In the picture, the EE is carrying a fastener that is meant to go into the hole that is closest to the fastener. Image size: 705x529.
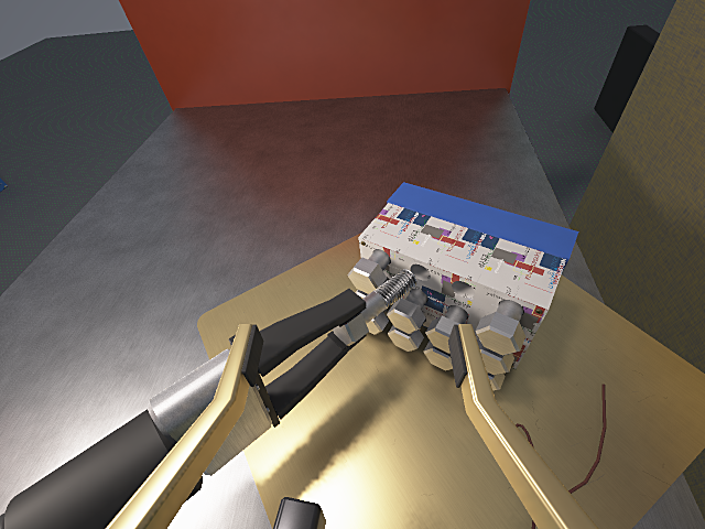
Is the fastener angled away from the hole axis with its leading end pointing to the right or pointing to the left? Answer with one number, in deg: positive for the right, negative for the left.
+16
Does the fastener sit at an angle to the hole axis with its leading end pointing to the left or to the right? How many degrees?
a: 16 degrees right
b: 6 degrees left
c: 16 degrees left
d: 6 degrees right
a
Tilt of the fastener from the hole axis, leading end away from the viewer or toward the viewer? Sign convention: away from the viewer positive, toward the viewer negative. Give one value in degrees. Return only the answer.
+1
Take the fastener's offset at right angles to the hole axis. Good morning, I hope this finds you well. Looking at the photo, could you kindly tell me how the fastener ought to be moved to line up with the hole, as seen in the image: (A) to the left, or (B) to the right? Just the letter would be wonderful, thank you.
B
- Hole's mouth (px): [420, 272]
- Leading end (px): [409, 277]
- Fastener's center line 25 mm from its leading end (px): [390, 291]
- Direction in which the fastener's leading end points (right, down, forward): [0.74, -0.48, 0.47]
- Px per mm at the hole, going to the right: 1.1
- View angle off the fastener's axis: 56 degrees
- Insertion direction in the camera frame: [0.54, -0.66, 0.52]
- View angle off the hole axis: 54 degrees
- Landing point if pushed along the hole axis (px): [415, 268]
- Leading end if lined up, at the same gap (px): [413, 281]
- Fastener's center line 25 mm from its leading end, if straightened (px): [396, 296]
